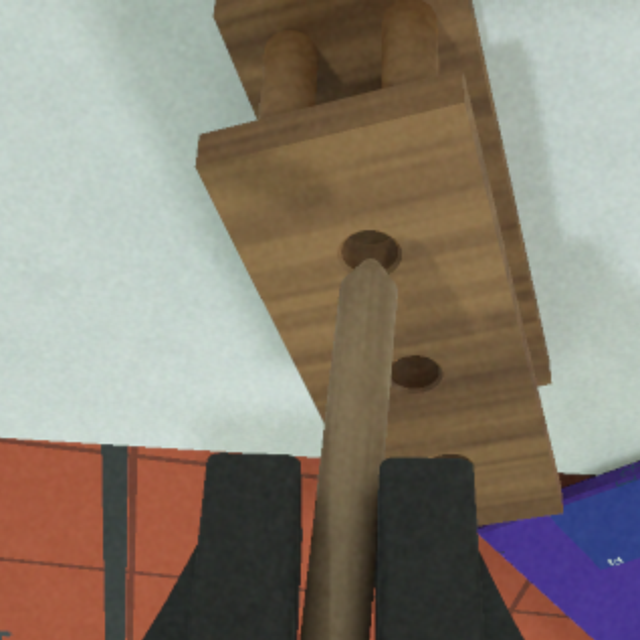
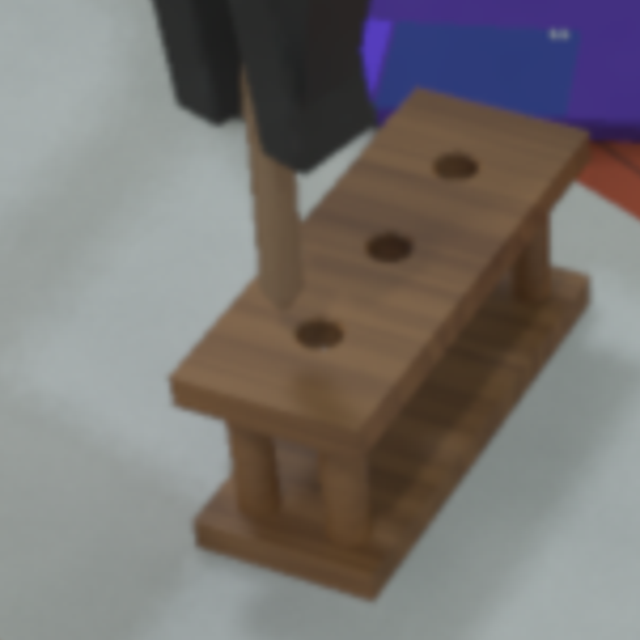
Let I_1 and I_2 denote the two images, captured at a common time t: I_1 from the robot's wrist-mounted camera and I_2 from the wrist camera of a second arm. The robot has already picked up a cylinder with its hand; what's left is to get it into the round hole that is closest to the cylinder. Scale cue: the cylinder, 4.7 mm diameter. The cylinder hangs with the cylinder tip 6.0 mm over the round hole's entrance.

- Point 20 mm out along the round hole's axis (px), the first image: [368, 436]
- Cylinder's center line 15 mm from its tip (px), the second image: [274, 185]
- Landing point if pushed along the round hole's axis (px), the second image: [288, 353]
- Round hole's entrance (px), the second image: [319, 332]
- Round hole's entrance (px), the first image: [369, 255]
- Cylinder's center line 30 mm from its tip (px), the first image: [340, 577]
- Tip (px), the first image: [371, 266]
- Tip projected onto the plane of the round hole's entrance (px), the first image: [371, 214]
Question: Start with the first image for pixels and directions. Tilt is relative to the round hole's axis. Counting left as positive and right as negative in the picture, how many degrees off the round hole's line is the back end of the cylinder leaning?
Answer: 4°
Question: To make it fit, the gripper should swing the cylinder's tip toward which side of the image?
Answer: Left
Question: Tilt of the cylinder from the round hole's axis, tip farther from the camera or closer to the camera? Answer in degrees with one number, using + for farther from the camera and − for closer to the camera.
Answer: 0
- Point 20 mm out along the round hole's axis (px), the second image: [301, 170]
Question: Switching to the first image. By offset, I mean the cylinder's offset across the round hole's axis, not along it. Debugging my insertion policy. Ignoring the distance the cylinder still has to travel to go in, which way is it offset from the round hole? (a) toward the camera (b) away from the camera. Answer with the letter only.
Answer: a
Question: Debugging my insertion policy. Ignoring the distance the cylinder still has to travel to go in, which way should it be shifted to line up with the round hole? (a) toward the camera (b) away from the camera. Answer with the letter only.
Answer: b
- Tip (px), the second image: [283, 306]
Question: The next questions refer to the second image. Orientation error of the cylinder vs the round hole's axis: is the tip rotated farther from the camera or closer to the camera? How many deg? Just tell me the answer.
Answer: Farther, 3°
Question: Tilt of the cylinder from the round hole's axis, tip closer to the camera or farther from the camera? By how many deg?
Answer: Farther, 3°
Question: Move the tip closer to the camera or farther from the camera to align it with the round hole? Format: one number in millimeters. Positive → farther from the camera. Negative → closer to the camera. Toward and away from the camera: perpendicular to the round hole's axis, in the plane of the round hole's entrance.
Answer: +3.0
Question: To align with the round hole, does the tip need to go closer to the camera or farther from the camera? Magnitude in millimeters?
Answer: Farther, 3.0 mm
